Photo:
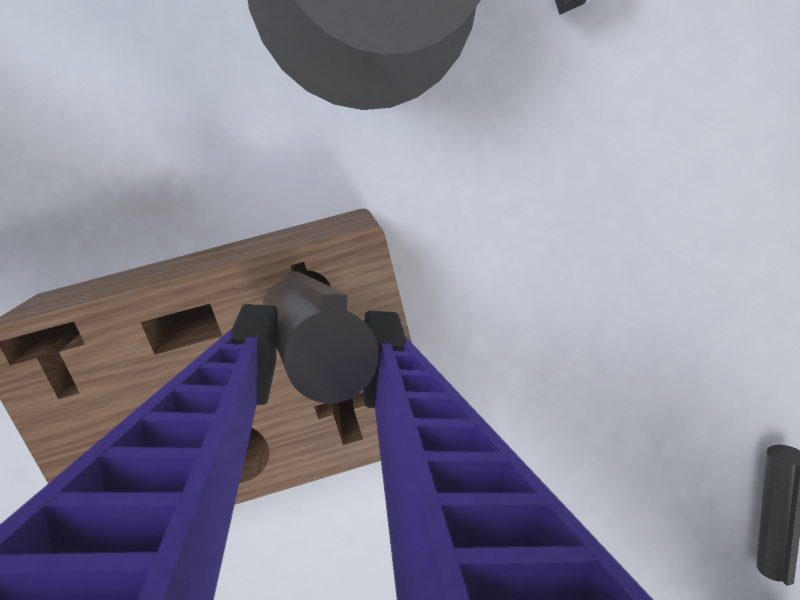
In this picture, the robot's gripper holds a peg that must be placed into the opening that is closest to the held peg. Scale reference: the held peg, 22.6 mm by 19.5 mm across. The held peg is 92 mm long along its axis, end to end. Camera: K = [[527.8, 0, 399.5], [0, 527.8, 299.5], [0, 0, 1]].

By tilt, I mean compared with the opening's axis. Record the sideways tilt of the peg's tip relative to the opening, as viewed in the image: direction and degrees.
Left, 7°
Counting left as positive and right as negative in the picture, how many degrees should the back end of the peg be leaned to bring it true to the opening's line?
7°
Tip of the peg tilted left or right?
Left
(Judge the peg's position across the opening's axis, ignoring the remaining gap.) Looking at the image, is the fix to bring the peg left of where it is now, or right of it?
The fix is to bring it right.
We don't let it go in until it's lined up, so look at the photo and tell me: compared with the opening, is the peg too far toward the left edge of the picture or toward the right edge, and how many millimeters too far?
Toward the left edge, 6.1 mm
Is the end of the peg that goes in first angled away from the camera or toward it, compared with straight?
away
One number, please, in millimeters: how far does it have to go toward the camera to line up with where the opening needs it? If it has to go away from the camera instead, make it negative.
+1.8 mm
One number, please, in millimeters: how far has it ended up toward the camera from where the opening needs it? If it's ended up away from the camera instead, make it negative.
-1.8 mm
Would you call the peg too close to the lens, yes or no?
No
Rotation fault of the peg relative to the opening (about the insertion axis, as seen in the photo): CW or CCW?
CW
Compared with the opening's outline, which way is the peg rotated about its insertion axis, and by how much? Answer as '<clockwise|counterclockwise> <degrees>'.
clockwise 19
